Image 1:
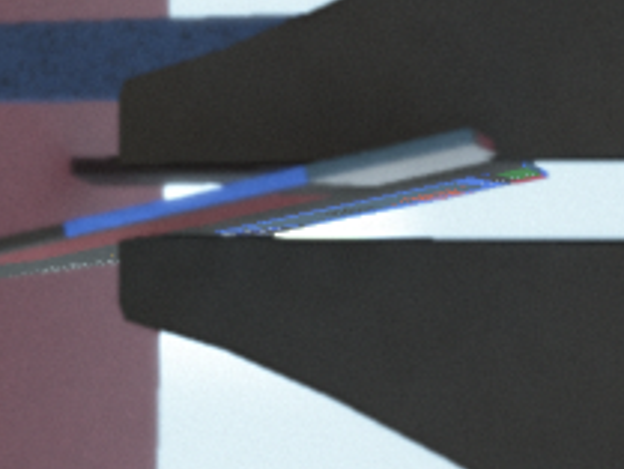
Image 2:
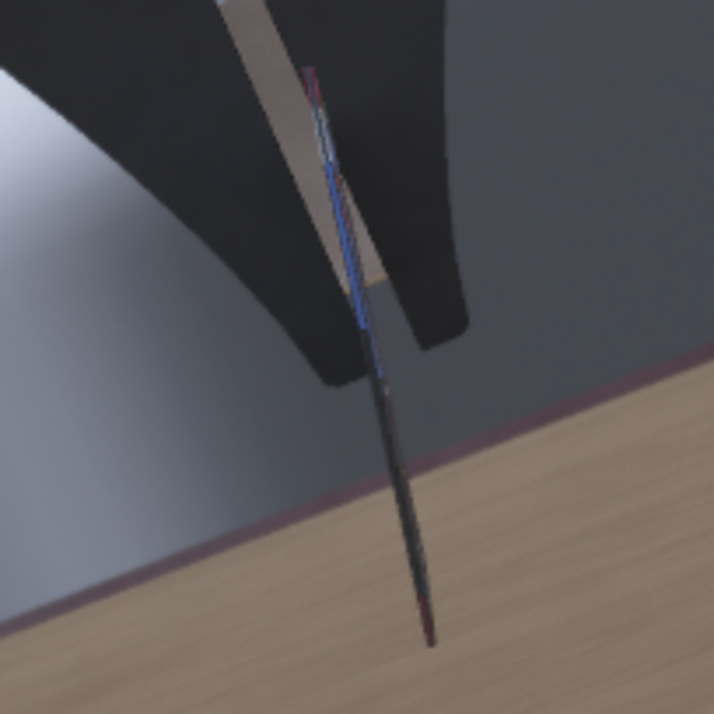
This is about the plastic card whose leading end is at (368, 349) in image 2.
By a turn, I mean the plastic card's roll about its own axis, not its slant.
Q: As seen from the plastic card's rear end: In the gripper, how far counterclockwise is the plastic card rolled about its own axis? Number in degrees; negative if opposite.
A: 12

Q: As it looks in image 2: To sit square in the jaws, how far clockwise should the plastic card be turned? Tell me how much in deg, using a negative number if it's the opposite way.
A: -12

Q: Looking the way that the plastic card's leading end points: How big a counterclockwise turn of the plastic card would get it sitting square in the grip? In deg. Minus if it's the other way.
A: -12

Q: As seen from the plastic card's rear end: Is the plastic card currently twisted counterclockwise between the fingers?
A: yes

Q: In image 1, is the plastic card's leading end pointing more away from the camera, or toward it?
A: away
